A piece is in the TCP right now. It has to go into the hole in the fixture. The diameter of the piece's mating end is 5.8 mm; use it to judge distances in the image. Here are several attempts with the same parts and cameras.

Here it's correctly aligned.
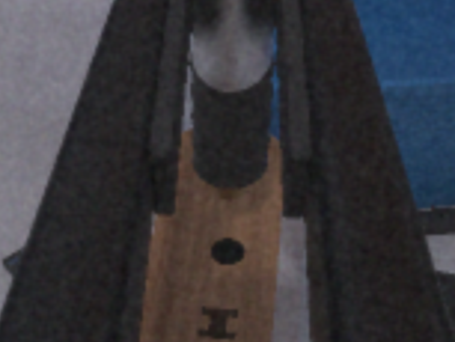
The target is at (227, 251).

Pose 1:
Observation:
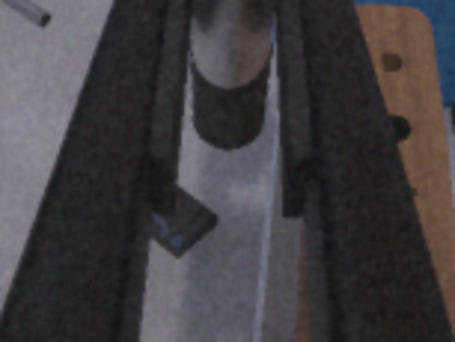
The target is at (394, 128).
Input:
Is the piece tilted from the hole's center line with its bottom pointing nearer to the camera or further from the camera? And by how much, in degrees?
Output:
Further, 7°

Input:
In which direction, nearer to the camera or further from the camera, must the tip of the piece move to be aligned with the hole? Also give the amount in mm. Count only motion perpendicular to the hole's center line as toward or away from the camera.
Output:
Further, 7 mm

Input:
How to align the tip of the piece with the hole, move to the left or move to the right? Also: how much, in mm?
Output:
Right, 27 mm

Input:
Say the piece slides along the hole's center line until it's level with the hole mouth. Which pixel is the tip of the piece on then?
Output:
(227, 138)

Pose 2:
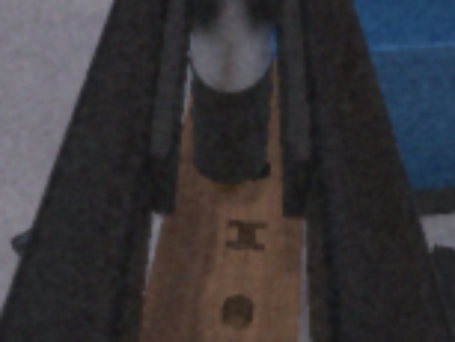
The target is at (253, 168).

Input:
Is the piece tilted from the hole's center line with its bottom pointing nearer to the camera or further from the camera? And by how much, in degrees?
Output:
Further, 6°

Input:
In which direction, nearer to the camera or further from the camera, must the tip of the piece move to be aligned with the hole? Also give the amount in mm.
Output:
Further, 10 mm

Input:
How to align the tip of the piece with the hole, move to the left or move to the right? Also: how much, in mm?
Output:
Right, 4 mm

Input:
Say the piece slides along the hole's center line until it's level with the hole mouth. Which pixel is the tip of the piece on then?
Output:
(227, 209)

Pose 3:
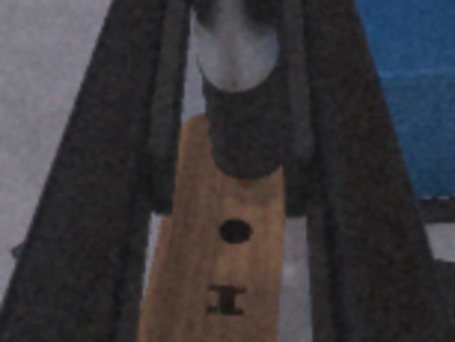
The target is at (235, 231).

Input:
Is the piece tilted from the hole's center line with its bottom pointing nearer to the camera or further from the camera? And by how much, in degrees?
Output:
Further, 3°

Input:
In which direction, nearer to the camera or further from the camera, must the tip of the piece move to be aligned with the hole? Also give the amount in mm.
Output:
Further, 3 mm

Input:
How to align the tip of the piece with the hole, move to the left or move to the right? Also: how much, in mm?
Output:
Left, 2 mm

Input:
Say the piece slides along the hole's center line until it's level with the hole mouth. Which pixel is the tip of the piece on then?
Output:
(246, 245)
